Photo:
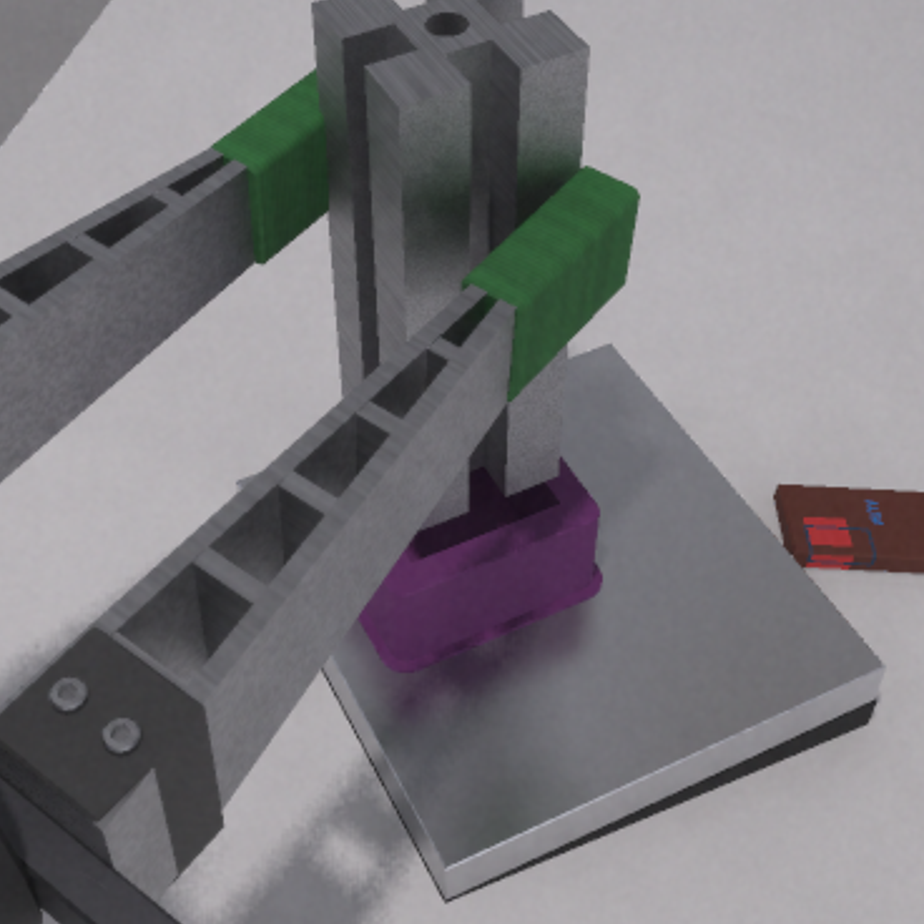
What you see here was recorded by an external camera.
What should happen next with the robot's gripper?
It's lined up and straight, so slide it straight in.
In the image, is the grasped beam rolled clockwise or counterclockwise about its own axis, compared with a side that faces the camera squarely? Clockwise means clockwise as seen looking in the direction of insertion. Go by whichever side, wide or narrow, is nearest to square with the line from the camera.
counterclockwise
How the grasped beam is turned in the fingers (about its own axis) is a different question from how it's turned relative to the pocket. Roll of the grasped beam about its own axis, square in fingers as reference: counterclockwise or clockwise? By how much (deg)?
27° clockwise
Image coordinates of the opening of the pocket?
(448, 475)
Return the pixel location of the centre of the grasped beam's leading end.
(449, 449)
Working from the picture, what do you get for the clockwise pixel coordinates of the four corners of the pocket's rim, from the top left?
(340, 448), (482, 396), (561, 503), (411, 563)
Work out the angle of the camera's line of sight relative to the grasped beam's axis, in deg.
42
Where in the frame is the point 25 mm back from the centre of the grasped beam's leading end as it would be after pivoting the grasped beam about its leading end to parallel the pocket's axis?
(449, 355)
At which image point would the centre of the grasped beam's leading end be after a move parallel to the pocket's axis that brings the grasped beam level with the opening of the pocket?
(448, 475)
